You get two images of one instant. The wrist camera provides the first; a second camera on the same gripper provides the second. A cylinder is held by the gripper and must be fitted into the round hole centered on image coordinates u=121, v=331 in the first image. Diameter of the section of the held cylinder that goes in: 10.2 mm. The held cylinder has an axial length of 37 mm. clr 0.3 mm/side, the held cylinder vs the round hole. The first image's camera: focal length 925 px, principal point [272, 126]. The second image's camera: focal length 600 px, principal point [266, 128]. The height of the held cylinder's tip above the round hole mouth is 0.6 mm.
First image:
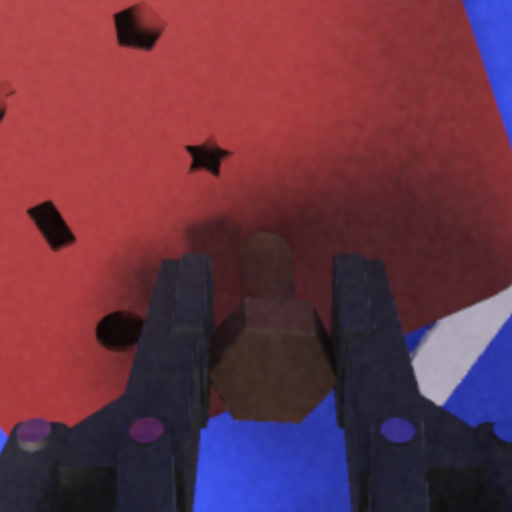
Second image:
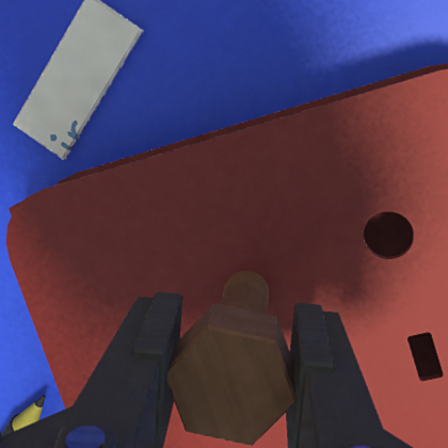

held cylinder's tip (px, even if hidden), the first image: [264, 252]
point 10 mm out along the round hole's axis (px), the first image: [121, 363]
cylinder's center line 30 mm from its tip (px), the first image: [271, 349]
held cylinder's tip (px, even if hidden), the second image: [246, 290]
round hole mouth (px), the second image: [388, 235]
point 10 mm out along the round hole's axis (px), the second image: [391, 251]
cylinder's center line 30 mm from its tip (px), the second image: [234, 363]
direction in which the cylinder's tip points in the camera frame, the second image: [0.04, -0.16, 0.99]
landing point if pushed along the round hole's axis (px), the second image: [247, 289]
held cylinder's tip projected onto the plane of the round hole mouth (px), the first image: [264, 250]
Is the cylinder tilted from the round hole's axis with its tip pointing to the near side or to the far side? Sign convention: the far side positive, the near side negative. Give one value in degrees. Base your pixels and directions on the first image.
0
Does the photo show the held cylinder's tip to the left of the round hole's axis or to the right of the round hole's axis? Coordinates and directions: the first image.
right
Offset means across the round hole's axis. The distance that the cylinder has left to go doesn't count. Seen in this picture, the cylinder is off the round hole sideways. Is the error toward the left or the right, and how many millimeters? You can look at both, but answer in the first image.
Toward the right, 31 mm
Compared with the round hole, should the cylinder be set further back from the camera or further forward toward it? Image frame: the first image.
Further back
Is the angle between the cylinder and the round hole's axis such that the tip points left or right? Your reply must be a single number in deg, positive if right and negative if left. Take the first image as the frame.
6
